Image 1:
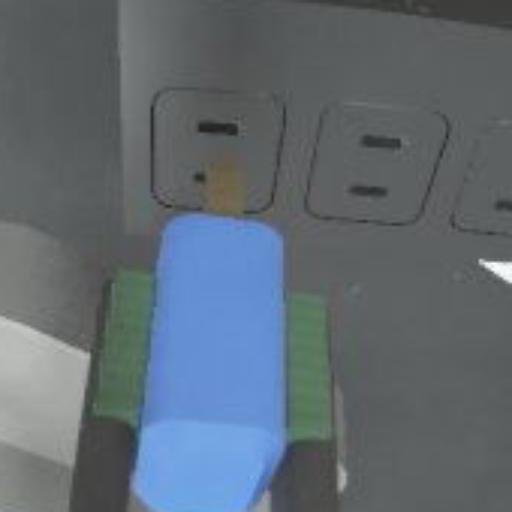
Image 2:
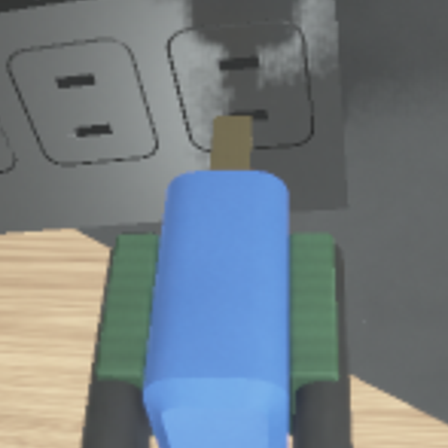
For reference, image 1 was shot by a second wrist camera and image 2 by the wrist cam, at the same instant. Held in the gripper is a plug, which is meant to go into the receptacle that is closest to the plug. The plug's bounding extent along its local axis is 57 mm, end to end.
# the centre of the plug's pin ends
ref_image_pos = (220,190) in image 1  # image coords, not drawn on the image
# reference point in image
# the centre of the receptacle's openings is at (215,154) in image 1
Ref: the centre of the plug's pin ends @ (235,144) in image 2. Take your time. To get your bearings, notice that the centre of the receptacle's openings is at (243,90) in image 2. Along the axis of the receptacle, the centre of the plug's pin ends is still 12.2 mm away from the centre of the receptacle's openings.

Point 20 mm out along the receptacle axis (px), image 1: (210,229)
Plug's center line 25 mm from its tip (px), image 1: (213,300)
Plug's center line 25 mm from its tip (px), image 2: (228,255)
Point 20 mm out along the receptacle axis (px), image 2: (239,167)
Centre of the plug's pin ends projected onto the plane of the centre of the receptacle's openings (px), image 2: (237,99)
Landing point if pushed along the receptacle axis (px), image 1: (223,146)

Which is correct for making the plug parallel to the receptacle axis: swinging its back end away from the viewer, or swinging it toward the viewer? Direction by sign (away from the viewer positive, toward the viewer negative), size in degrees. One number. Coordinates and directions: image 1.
0

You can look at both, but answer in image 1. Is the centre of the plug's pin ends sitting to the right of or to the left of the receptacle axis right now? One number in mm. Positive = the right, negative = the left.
1

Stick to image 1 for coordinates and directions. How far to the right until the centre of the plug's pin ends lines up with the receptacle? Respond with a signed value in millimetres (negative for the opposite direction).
-1

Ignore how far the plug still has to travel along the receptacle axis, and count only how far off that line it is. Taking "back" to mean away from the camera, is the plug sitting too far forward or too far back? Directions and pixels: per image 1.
too far forward

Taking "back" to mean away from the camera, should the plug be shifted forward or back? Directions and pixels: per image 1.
back

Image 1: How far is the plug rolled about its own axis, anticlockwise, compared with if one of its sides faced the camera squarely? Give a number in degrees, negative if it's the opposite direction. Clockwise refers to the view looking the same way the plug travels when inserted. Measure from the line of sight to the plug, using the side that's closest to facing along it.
-6

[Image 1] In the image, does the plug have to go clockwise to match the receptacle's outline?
No.

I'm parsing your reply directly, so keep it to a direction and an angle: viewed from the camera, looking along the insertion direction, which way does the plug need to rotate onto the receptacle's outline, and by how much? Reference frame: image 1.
counterclockwise 6°
